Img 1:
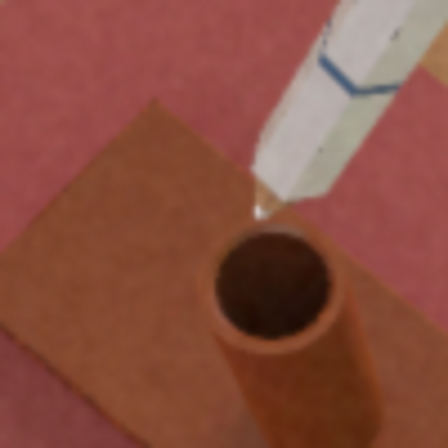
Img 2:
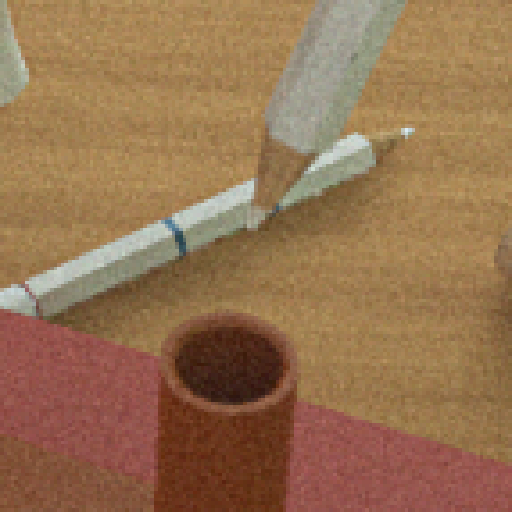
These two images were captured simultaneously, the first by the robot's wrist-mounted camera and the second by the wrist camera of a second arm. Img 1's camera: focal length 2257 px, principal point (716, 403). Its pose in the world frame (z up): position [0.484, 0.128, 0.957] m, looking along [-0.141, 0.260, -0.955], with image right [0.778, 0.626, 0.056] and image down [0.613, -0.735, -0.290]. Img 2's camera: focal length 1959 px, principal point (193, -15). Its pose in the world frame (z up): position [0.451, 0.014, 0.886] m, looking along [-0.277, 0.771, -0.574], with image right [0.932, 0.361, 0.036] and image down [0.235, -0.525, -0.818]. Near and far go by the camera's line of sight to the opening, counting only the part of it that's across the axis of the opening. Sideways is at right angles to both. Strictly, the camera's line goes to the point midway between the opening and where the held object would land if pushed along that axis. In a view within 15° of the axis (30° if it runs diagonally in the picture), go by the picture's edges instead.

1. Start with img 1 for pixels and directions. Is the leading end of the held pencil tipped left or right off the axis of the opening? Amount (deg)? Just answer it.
21° left
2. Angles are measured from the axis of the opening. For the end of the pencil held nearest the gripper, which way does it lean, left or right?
right
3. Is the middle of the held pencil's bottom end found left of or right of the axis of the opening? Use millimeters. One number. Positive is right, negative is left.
+1.4
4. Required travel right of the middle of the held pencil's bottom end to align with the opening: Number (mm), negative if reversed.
-1.4
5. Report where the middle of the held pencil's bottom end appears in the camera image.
(259, 214)
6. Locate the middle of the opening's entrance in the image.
(272, 283)
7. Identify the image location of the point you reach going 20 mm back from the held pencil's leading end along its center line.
(310, 136)
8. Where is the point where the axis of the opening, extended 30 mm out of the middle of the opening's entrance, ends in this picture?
(232, 182)
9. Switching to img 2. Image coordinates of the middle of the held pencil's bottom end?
(250, 227)
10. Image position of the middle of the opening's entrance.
(229, 361)
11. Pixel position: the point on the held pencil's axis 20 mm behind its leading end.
(320, 84)
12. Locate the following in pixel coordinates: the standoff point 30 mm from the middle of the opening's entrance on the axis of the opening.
(242, 171)
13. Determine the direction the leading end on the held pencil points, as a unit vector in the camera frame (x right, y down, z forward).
[-0.37, 0.84, 0.40]
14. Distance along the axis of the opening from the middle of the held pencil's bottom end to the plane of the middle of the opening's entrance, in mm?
21.2 mm
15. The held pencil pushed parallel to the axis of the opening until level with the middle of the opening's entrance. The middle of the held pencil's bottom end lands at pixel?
(241, 358)
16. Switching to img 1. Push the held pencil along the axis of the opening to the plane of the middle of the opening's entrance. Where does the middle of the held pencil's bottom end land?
(285, 283)
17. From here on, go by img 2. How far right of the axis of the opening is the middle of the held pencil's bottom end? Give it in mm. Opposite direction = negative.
+1.4
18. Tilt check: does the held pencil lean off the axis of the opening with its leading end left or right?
Left
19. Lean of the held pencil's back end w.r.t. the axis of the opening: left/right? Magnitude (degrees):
19° right
